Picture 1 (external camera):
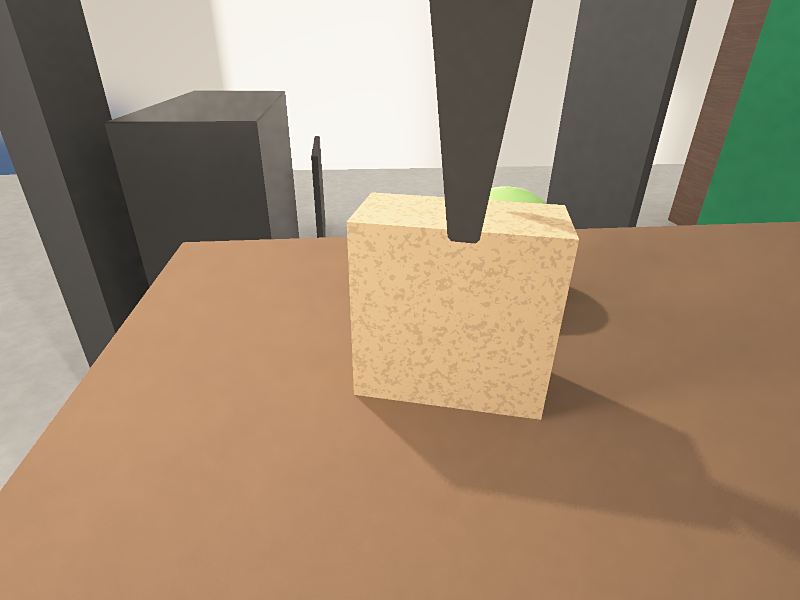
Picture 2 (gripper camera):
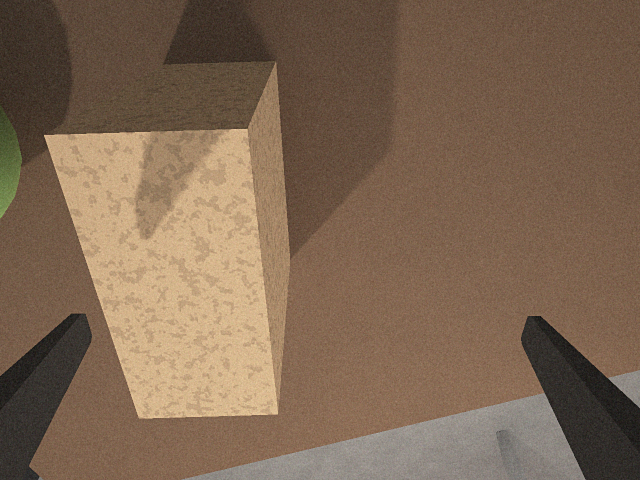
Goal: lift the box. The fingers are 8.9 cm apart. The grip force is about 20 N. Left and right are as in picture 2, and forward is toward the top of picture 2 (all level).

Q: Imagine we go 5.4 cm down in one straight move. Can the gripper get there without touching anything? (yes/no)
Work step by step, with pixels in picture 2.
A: Path of the gripper's tip: (308, 325) to (310, 209)
Height above the table: 10.2 cm to 4.8 cm
After 1.8 cm, a finger hits the box at (123, 284).
Answer: no
